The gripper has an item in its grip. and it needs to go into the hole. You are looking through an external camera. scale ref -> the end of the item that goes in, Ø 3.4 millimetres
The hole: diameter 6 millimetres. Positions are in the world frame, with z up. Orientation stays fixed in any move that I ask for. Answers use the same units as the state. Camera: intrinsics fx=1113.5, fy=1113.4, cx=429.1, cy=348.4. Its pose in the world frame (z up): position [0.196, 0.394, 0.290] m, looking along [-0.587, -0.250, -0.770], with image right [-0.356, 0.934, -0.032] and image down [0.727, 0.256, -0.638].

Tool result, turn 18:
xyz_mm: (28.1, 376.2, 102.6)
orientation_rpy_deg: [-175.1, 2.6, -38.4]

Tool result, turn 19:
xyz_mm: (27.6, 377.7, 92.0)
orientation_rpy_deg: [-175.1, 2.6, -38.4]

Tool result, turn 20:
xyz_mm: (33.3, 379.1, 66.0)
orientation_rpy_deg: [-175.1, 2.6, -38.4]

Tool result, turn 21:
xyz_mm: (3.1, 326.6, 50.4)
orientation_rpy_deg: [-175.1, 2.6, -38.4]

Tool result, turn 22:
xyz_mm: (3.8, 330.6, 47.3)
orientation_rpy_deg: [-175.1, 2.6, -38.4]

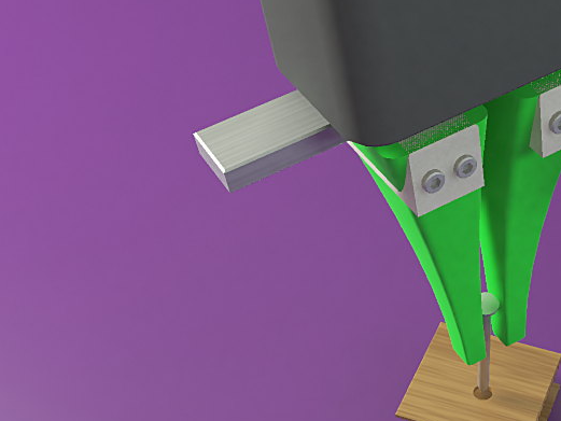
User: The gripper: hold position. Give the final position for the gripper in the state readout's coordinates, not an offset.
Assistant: (3.8, 330.6, 47.3)

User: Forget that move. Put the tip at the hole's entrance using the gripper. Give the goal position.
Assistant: (3.2, 330.4, 47.1)
